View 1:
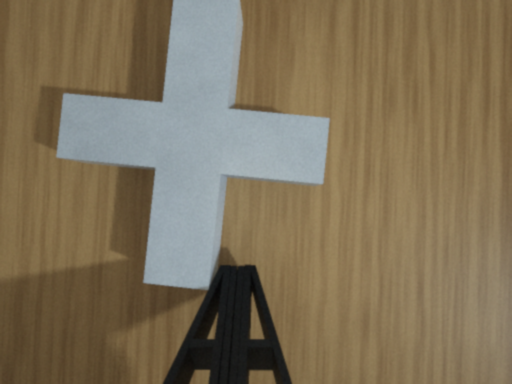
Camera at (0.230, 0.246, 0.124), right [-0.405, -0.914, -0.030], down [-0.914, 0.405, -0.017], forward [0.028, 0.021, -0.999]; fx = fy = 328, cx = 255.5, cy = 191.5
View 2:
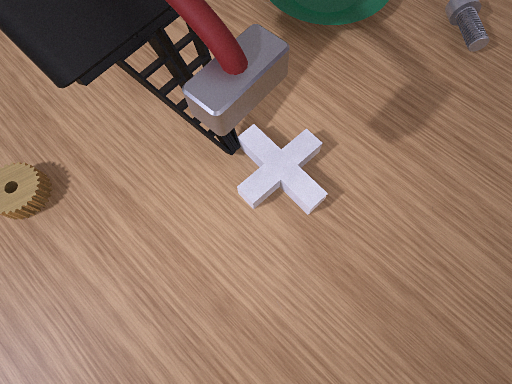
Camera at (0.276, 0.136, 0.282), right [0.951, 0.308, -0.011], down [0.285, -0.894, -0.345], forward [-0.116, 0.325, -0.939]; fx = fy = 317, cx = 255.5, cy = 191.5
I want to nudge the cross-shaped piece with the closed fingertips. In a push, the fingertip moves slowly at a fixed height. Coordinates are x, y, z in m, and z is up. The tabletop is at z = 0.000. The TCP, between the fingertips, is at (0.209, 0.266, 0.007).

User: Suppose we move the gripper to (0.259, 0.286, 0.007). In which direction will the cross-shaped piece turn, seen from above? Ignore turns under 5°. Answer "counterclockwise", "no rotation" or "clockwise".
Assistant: clockwise

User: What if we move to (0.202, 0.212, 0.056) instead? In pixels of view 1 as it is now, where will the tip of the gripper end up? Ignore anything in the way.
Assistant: (475, 255)

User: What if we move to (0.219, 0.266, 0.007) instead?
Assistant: (226, 247)

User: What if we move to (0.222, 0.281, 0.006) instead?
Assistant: (186, 257)

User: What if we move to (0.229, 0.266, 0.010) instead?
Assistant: (214, 223)
